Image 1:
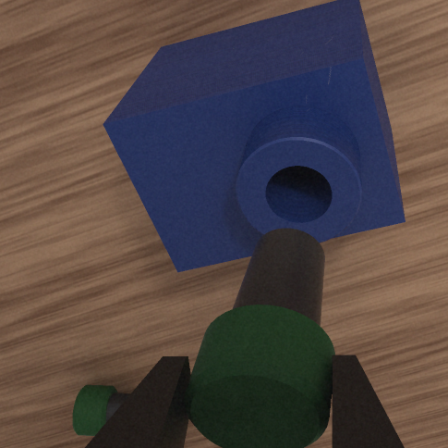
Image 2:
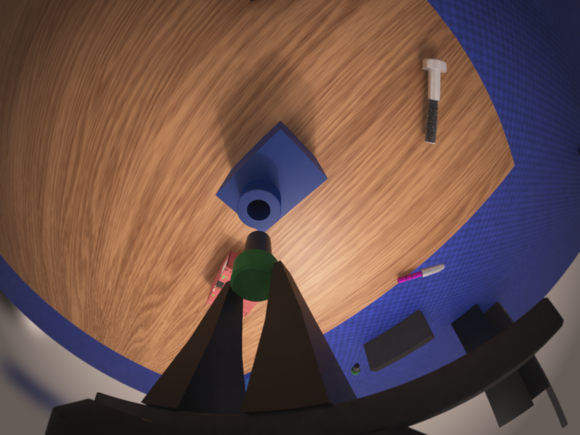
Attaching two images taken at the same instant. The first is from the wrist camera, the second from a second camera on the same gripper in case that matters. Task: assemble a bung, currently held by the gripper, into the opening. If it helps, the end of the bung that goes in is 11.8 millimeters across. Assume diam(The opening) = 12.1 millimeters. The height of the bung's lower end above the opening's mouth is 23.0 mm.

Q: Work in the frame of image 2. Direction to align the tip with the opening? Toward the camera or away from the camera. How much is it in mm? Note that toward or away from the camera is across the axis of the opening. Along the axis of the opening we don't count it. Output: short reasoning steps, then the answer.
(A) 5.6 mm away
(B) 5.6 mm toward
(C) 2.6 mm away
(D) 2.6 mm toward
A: Image 2: tip at (258, 241), opening at (258, 210)
Image 1: tip at (289, 256), opening at (298, 195)
Let g be the gap along the axis, d the offset away from image 2's camera, and s the offset to the right in image 2
s ≈ 2.0 mm
In image 2 it looks 13.1 mm out along the axis: 0.47 g + 0.88 d - 0.02 s = 13.1
In image 1 it looks 9.2 mm out along the axis: 0.52 g - 0.73 d - 0.45 s = 9.2
Solving: g = 23.1 mm, d = 2.6 mm
Answer: D

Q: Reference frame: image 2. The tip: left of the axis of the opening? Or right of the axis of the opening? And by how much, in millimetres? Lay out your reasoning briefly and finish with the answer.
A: Tip at (258, 241), opening at (258, 210)
Gap along the axis ≈ 23.0 mm
Pushed straight in, it lands at (261, 215)
Its miss has a component of 3.9 px right
Scale that way ≈ 1.96 px/mm
Offset = 3.9 / 1.96 = 2.0 mm
Answer: 2.0 mm right

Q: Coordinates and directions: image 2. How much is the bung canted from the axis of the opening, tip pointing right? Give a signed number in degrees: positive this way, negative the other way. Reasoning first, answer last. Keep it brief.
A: Tip at (258, 241)
20 mm back along its center line: (256, 270)
If it were straight, that would be at (254, 274)
The difference has a component of 1.0 px right
At about 2.82 px/mm, that's 1.0 / 2.82 = 0.4 mm
Its tail end leans asin(0.4 / 20) = 1° that way, so its tip points left
Answer: -1

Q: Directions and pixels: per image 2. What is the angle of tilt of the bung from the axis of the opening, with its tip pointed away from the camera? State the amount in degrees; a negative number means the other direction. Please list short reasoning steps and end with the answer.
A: If it were straight, the bung would be seen about 36° from end-on
It's seen about 31° from end-on
Its tail end leans 36 - 31 = 5° toward the camera, so its tip points away from the camera
Answer: 5
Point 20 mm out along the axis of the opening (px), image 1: (291, 262)
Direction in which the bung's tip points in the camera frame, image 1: [0.05, -0.57, 0.82]
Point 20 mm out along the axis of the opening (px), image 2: (255, 232)
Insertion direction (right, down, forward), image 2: [-0.04, -0.49, 0.87]
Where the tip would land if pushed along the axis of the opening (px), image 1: (298, 179)

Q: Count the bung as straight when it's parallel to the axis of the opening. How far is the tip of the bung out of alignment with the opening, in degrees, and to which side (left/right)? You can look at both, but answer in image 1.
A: 3 degrees, right

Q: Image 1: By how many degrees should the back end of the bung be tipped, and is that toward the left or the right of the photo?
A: 3°, toward the right.
